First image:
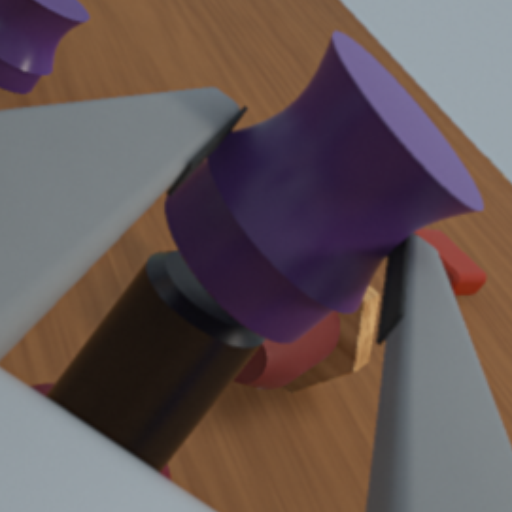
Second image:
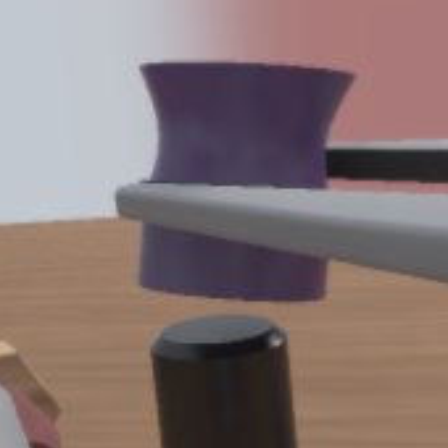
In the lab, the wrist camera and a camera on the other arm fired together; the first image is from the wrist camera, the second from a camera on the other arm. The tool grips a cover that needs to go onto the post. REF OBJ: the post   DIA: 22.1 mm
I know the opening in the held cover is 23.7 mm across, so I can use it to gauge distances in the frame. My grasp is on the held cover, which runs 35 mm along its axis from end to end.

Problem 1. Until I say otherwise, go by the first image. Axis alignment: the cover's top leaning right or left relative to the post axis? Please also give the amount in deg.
right, 12 deg
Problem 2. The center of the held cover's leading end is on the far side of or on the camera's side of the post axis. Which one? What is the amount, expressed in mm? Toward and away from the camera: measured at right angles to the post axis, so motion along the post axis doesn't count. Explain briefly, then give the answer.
The first image: bottom at (235, 264), post at (215, 288)
The second image: bottom at (230, 290), post at (216, 328)
Let g be the gap along the axis, d the offset away from the first image's camera, and s the offset to the right in the first image
s ≈ 0.2 mm
In the first image it looks 4.5 mm out along the axis: 0.92 g + 0.39 d = 4.5
In the second image it looks 2.8 mm across the axis (right is positive): -0.61 d + 0.8 s = 2.8
Solving: g = 6.7 mm, d = -4.3 mm
Answer: camera's side, 4.3 mm
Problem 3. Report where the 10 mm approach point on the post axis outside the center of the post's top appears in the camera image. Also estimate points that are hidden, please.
(252, 239)
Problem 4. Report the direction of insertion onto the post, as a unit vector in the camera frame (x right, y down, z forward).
[-0.61, 0.77, 0.17]
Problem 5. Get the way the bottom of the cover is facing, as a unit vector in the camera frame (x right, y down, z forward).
[-0.76, 0.63, 0.15]
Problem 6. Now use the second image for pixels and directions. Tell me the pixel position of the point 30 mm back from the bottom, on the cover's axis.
(244, 101)
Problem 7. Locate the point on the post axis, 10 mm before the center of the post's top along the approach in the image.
(210, 268)
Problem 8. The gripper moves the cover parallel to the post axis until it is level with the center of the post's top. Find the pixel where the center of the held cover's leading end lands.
(234, 332)
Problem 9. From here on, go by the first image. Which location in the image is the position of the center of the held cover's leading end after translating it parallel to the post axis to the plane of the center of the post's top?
(209, 298)
